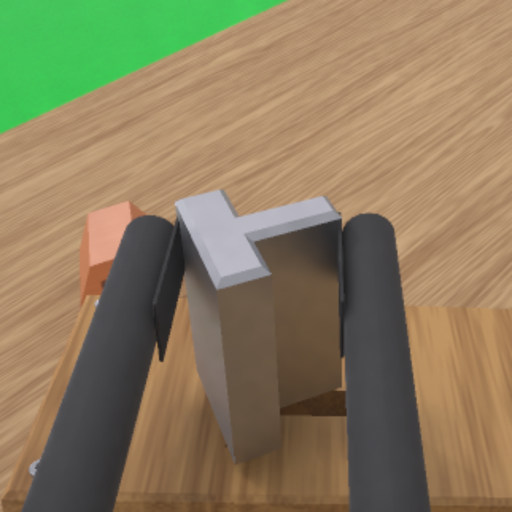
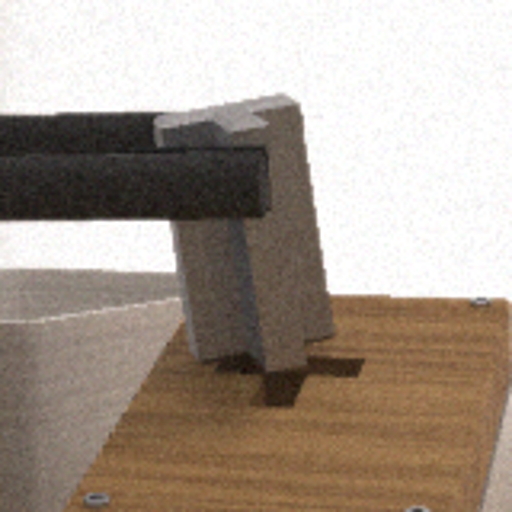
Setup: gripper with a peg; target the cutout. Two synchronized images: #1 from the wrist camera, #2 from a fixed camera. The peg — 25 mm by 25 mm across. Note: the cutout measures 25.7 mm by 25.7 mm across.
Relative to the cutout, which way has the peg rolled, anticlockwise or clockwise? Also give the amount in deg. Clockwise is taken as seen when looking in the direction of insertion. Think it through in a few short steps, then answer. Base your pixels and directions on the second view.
Across its tip, its midline runs from (210, 371) to (334, 346)
Matched to the cutout, that would run from (210, 364) to (335, 352)
So it's rolled about 23° anticlockwise
Answer: Anticlockwise, 23 deg

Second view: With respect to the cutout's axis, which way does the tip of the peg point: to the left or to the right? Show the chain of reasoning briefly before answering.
Tip at (272, 358)
30 mm back along its center line: (246, 192)
If it were straight, that would be at (267, 194)
The difference has a component of 20.5 px to the left
At about 5.79 px/mm, that's 20.5 / 5.79 = 3.5 mm
Its tail end leans asin(3.5 / 30) = 7° that way, so its tip points to the right
Answer: Right

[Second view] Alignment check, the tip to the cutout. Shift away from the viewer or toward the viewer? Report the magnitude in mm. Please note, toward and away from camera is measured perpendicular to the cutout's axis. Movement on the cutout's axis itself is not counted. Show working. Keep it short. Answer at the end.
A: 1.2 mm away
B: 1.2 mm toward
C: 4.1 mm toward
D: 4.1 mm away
The second view: tip at (272, 358), cutout at (282, 381)
The first view: tip at (276, 398), cutout at (295, 402)
Let g be the gap along the axis, d the offset away from the second view's camera, and s the offset to the right in the second view
s ≈ -1.6 mm
In the second view it looks 4.0 mm out along the axis: 0.94 g + 0.35 d = 4.0
In the first view it looks -3.7 mm across the axis (right is positive): -0.98 d - 0.18 s = -3.7
Solving: g = 2.7 mm, d = 4.1 mm
Answer: C

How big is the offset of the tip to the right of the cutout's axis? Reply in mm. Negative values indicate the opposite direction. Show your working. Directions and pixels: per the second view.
Tip at (272, 358), cutout at (282, 381)
Gap along the axis ≈ 2.8 mm
Pushed straight in, it lands at (273, 373)
Its miss has a component of 9.2 px to the left
Scale that way ≈ 5.72 px/mm
Offset = 9.2 / 5.72 = 1.6 mm
Answer: -1.6

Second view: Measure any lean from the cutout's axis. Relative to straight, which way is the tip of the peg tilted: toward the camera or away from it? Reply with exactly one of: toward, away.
toward

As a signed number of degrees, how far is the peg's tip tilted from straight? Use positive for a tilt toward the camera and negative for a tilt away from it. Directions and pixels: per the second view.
+5°
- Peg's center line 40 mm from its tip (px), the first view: (267, 239)
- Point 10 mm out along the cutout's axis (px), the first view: (297, 362)
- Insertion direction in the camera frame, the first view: [-0.08, 0.89, 0.45]
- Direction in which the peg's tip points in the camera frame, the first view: [-0.03, 0.83, 0.56]
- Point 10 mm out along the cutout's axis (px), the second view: (280, 327)
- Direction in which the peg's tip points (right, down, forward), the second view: [0.16, 0.97, 0.18]
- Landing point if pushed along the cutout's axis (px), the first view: (276, 409)

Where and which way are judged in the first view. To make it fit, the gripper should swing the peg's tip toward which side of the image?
Left

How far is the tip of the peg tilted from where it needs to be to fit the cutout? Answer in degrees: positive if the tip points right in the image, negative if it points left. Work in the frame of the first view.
+4°
